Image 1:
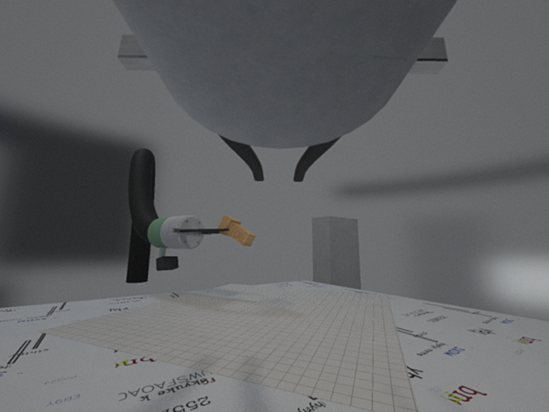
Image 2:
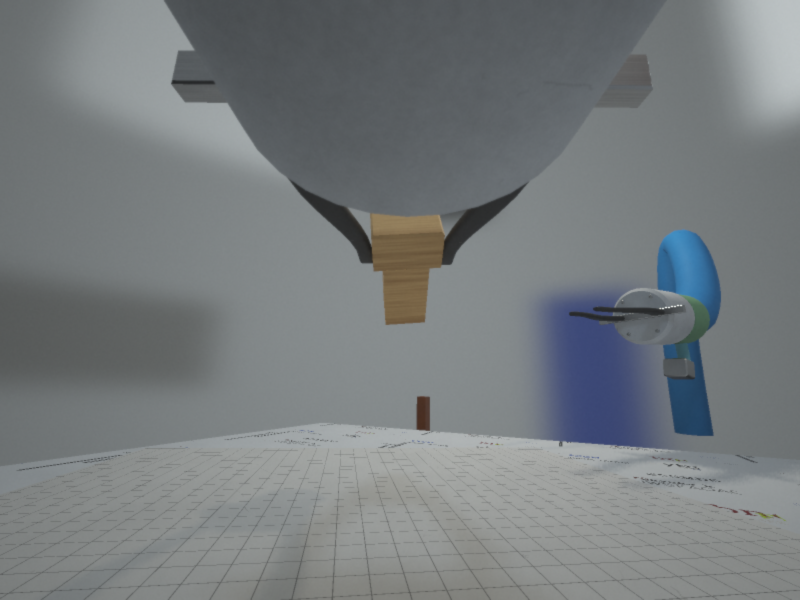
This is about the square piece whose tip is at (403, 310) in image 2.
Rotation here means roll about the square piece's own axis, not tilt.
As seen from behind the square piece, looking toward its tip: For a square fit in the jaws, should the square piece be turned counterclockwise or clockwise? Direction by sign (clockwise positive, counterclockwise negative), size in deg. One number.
6
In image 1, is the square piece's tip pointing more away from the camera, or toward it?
toward
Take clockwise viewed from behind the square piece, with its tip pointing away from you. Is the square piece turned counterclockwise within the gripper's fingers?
yes
